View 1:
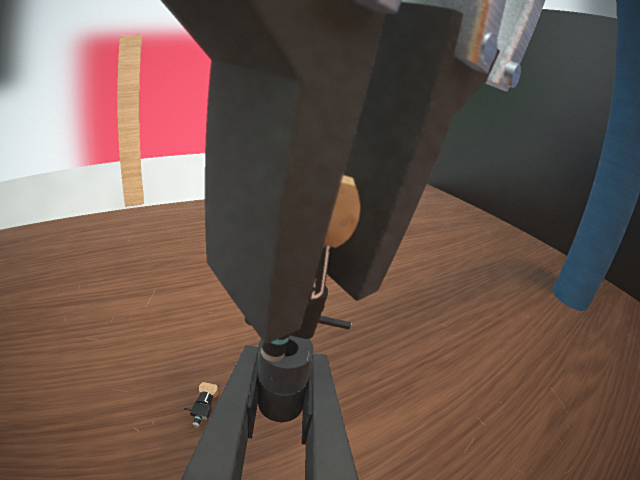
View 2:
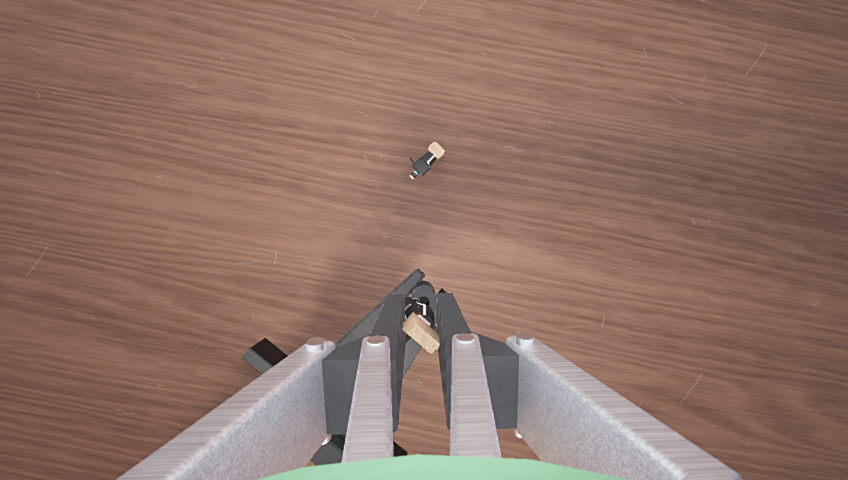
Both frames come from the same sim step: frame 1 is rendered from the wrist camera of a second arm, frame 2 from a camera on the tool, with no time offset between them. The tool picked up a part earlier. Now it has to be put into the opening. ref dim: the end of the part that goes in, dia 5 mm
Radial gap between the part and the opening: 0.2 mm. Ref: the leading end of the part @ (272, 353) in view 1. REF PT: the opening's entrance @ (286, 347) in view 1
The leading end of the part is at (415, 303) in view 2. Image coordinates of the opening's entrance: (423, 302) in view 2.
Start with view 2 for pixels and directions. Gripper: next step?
Tilt the part's tail end 5° left and 4° up in the image, pivoting on its tip. Shift the part 4 mm right. Then push it straight in.
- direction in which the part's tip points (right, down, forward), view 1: [-0.25, 0.86, 0.43]
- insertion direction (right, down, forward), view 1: [-0.14, 0.88, 0.45]
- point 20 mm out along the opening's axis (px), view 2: (424, 313)
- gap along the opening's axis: 0 mm
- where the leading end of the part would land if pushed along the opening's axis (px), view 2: (415, 303)
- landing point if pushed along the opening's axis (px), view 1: (272, 354)
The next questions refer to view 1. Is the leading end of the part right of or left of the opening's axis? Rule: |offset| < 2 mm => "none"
left
